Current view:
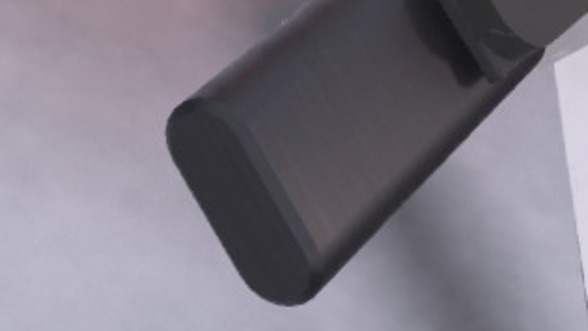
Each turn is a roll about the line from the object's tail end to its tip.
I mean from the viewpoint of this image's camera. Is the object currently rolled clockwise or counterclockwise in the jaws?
Clockwise

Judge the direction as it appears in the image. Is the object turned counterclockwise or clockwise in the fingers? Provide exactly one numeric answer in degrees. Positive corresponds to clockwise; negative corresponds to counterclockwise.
5
